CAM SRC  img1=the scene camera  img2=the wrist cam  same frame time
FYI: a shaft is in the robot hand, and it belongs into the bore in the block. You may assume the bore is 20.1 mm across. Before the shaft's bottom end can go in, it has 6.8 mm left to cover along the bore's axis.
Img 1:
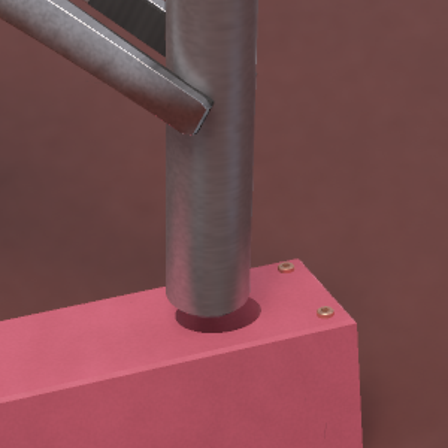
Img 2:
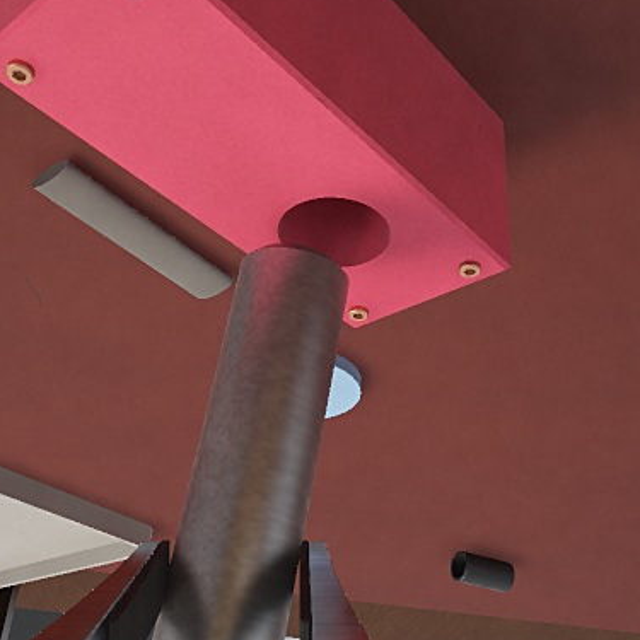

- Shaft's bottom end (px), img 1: [207, 298]
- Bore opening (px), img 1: [218, 312]
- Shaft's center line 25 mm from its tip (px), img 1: [208, 206]
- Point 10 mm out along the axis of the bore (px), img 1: [215, 274]
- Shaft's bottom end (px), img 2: [297, 265]
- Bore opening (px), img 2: [333, 234]
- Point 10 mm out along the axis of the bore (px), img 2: [330, 280]
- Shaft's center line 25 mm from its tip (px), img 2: [269, 398]
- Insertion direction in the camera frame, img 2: [0.07, -0.86, 0.51]
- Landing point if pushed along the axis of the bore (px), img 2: [300, 234]
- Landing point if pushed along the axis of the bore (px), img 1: [209, 324]
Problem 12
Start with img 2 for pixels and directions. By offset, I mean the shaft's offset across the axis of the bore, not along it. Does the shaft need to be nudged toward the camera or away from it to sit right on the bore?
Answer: Toward it
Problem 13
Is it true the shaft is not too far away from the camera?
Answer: No
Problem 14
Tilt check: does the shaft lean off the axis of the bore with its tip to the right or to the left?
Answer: Right
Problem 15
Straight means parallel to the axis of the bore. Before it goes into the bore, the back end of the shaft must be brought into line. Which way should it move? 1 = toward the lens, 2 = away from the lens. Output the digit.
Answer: 1
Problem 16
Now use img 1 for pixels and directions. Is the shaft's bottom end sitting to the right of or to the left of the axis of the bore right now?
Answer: Left
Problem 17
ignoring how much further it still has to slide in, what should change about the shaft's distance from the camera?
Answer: make it farther
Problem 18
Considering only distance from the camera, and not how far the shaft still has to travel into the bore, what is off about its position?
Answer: It is too close to the camera
